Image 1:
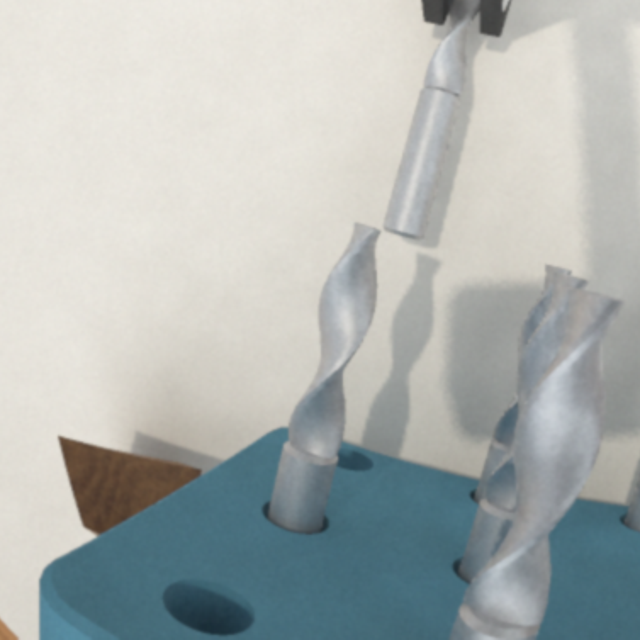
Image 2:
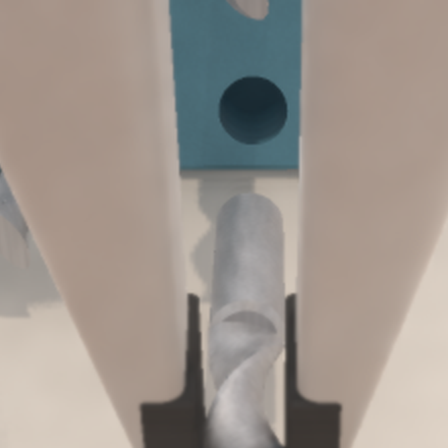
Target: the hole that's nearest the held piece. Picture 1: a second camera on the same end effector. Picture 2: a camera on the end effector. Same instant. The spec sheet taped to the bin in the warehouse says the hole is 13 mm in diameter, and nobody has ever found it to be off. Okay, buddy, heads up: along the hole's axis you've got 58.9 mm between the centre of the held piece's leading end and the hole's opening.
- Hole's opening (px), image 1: [347, 458]
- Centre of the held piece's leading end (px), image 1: [402, 236]
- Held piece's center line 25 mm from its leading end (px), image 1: [429, 135]
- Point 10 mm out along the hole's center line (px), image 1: [356, 424]
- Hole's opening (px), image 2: [253, 111]
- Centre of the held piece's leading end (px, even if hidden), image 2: [249, 221]
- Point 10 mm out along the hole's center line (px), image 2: [252, 128]
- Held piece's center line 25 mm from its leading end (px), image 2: [247, 298]
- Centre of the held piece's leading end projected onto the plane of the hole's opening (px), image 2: [253, 99]
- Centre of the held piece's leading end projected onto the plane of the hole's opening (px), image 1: [344, 461]
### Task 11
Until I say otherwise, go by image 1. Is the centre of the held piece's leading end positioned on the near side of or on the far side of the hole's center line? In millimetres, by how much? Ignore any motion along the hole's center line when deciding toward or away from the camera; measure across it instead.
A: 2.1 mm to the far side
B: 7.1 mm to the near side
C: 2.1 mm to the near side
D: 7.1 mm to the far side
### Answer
C
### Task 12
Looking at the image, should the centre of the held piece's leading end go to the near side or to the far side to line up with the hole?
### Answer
Far side
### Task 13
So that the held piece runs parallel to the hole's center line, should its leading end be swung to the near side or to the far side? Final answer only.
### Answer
Far side
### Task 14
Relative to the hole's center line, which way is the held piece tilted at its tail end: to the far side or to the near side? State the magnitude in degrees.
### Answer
2° to the far side
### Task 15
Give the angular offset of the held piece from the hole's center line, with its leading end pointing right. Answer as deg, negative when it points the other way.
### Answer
0
